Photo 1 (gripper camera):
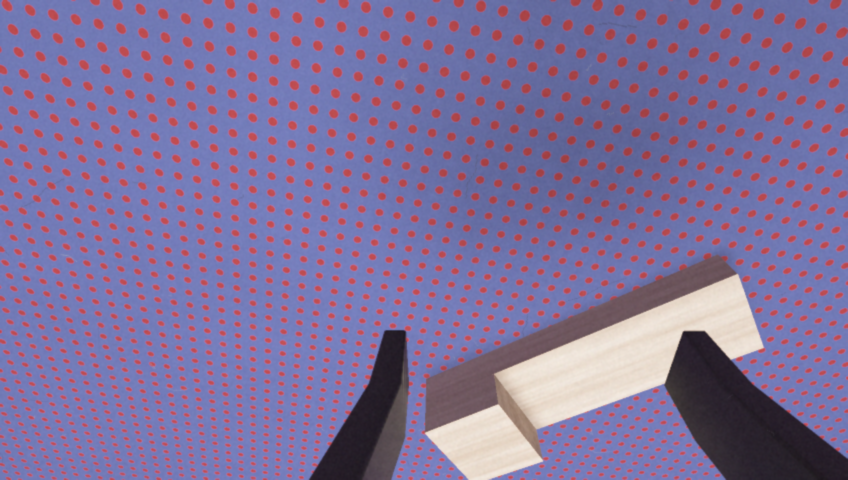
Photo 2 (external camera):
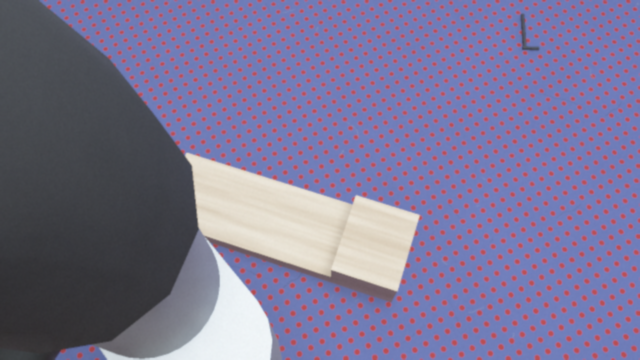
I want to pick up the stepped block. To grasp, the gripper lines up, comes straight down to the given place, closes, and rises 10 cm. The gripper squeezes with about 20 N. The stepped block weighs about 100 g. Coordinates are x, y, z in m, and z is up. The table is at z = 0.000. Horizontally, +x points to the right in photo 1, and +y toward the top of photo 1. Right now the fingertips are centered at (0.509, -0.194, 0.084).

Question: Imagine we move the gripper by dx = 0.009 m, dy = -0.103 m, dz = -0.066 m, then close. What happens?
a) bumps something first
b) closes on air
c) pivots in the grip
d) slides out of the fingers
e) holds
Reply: a

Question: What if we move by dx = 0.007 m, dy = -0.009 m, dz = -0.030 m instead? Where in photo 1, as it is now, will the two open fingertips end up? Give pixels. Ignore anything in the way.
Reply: (432, 318) and (648, 318)
